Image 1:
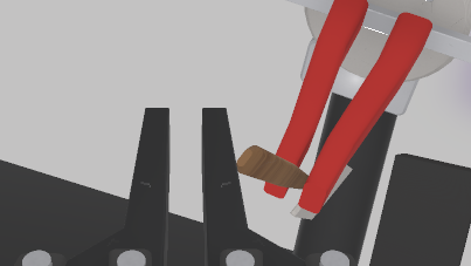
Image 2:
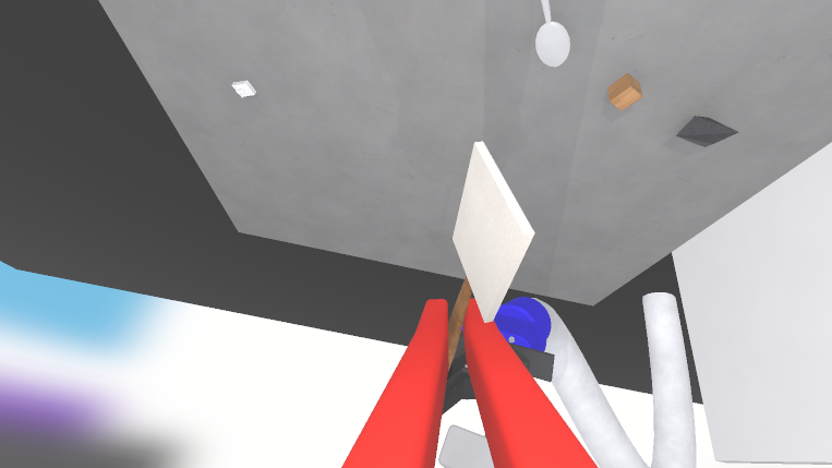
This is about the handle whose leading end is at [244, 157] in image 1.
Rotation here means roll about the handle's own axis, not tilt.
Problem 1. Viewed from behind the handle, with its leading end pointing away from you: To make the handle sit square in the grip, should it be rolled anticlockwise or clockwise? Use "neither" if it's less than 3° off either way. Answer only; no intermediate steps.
clockwise

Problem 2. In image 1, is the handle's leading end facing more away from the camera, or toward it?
toward

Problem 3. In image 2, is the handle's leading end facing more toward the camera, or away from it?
away
